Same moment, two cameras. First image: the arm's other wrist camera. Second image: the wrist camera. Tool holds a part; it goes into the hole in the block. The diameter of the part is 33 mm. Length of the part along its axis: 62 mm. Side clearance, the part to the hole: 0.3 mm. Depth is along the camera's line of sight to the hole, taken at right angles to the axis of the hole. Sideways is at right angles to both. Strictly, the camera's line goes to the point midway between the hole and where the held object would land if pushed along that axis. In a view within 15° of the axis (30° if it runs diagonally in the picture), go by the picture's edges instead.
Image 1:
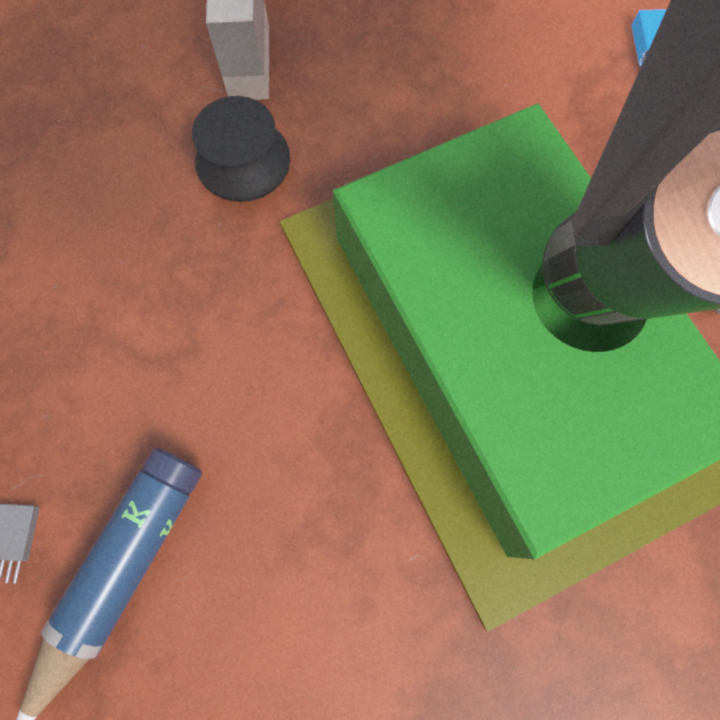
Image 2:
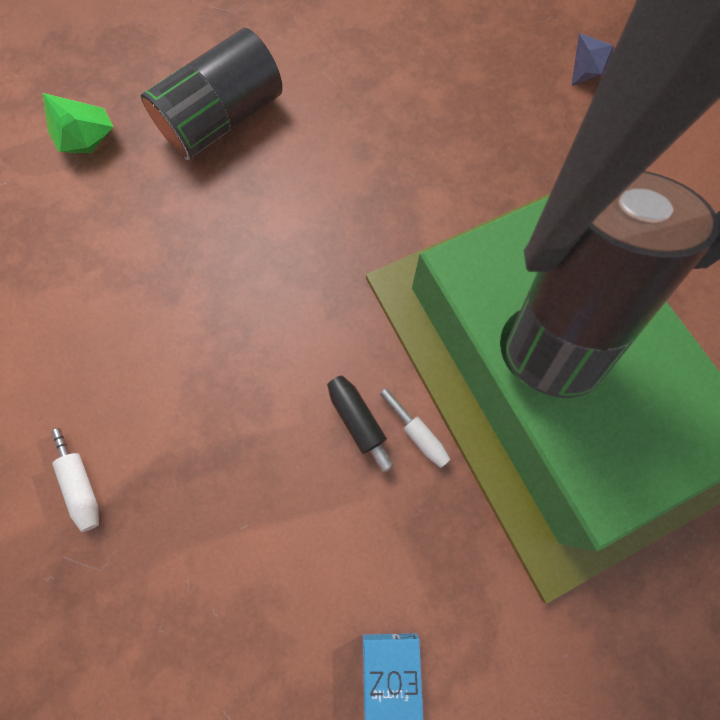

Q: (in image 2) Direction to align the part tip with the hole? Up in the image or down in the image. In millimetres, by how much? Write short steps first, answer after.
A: Tip at x=553, y=357, hole at x=546, y=346
Gap along the axis ≈ 7.3 mm
Pushed straight in, it lands at x=545, y=363
Its miss has a component of 16.6 px down in the image
Scale that way ≈ 2.64 px/mm
Offset = 16.6 / 2.64 = 6.3 mm
Answer: Up, 6.3 mm
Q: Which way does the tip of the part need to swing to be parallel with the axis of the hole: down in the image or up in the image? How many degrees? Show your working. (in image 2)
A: Tip at x=553, y=357
50 mm back along its center line: x=622, y=244
If it were straight, that would be at x=637, y=294
The difference has a component of 55.6 px up in the image
At about 3.67 px/mm, that's 55.6 / 3.67 = 15.1 mm
Its tail end leans asin(15.1 / 50) = 18° that way, so its tip points down in the image
Answer: Up, 18°
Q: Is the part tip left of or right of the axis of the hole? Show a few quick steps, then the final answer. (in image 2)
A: Tip at x=553, y=357, hole at x=546, y=346
Gap along the axis ≈ 7.3 mm
Pushed straight in, it lands at x=545, y=363
Its miss has a component of 2.5 px left
Scale that way ≈ 2.76 px/mm
Offset = 2.5 / 2.76 = 0.9 mm
Answer: Left
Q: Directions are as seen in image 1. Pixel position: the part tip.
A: x=600, y=266
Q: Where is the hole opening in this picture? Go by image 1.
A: x=590, y=297
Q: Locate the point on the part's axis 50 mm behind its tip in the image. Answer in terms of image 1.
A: x=702, y=226
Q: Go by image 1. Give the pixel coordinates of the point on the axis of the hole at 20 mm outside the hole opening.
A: x=619, y=265
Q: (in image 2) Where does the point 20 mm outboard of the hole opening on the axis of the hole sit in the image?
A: x=570, y=326
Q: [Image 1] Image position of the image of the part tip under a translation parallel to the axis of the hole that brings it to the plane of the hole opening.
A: x=591, y=277
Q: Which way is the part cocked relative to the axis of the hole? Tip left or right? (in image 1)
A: Left
